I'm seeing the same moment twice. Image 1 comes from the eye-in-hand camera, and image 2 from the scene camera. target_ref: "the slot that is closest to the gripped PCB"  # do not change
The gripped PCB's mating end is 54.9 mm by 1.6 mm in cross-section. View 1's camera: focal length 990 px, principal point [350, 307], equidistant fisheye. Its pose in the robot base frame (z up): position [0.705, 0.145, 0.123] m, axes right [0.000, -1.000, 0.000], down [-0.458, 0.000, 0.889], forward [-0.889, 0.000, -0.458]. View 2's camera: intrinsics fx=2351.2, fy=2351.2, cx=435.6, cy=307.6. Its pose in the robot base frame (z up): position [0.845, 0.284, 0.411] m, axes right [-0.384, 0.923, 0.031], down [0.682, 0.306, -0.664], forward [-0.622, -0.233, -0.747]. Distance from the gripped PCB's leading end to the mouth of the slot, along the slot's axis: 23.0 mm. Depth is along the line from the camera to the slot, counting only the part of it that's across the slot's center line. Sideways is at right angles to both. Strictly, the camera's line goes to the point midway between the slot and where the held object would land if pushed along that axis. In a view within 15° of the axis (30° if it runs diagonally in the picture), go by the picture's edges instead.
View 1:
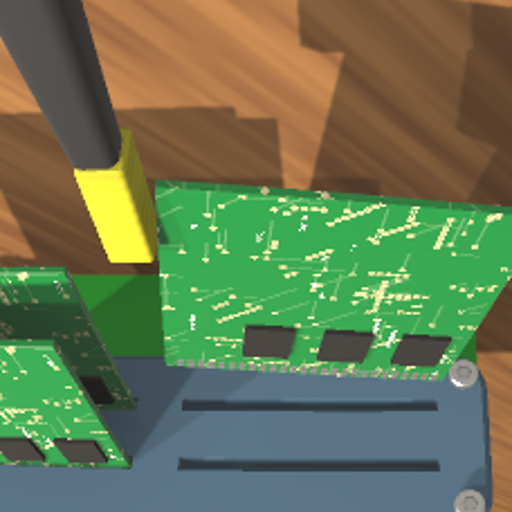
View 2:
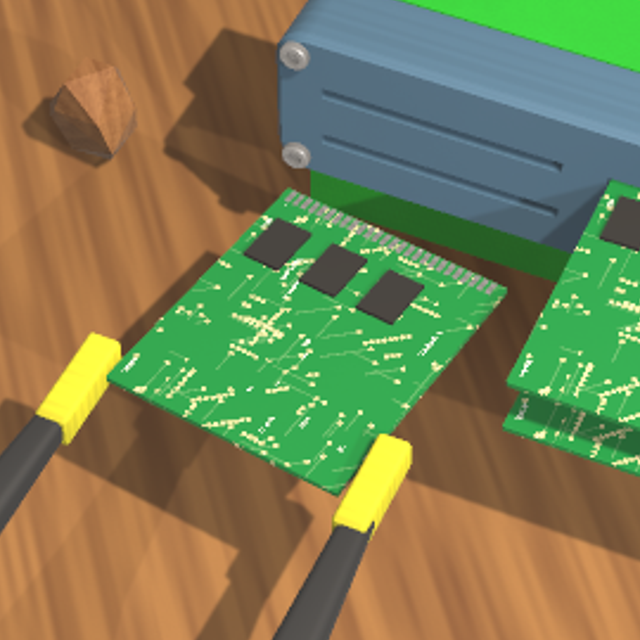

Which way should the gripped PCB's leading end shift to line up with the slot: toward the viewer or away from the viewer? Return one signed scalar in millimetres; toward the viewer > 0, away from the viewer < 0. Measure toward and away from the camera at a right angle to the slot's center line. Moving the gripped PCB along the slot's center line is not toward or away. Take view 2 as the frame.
-1.6

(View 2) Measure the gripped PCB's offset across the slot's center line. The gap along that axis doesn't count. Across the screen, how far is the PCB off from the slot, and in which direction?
0.8 mm to the left

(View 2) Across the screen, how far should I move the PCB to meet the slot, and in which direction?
0.8 mm to the right
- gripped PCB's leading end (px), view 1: [305, 370]
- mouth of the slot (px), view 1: [309, 405]
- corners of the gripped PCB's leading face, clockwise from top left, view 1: [170, 358], [437, 373], [437, 381], [169, 365]
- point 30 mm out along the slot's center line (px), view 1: [303, 347]
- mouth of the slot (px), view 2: [438, 175]
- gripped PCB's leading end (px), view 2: [396, 239]
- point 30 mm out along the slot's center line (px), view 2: [384, 267]
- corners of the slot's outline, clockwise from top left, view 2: [321, 133], [558, 208], [557, 218], [321, 143]
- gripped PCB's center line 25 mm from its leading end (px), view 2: [333, 309]
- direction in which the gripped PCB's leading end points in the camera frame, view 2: [0.51, -0.60, 0.62]
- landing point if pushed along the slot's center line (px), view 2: [437, 169]
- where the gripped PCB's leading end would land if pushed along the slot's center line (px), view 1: [309, 412]

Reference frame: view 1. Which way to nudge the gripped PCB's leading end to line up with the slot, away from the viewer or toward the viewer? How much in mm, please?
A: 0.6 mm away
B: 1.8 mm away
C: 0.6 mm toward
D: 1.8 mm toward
B

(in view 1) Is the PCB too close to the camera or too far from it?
Too close
